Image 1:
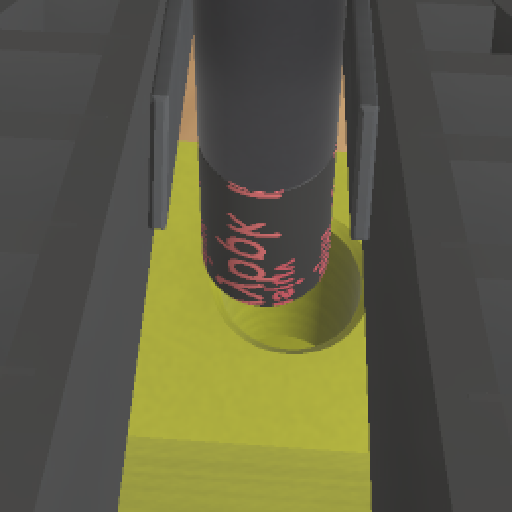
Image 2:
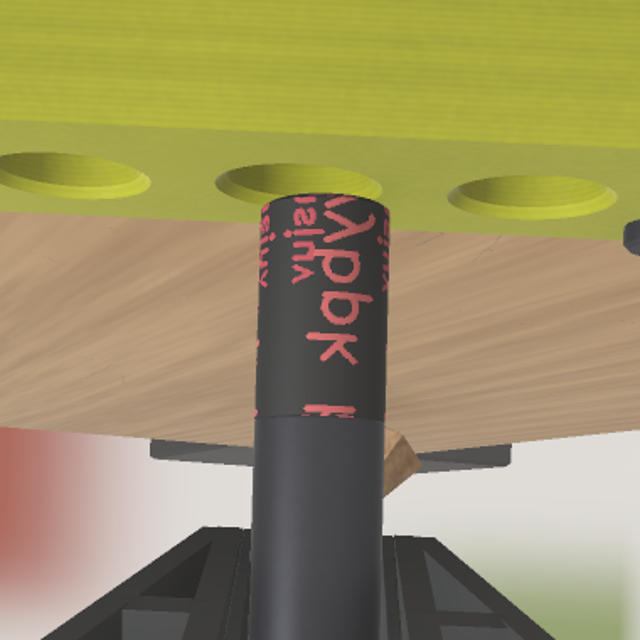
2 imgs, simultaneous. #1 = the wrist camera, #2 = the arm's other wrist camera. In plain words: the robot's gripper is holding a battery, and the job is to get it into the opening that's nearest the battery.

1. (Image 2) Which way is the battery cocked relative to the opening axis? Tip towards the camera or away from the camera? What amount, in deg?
0.2 deg towards
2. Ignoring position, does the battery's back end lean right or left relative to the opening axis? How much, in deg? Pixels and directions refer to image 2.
1.1 deg right
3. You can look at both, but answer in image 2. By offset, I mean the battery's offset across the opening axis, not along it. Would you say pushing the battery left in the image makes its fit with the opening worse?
No
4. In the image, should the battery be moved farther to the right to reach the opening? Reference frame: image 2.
No
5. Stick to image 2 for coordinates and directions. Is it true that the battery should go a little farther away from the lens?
No
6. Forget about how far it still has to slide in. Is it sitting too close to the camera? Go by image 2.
No
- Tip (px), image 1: (265, 250)
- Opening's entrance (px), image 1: (291, 277)
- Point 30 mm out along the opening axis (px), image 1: (307, 61)
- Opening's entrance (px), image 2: (298, 187)
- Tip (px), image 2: (325, 208)
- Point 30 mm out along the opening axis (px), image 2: (280, 563)
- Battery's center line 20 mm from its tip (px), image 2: (319, 453)
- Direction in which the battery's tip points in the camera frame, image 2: [0.03, -1.00, 0.07]
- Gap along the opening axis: 1.1 mm
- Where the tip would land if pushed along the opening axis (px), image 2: (326, 194)
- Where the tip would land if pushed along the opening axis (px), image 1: (265, 257)
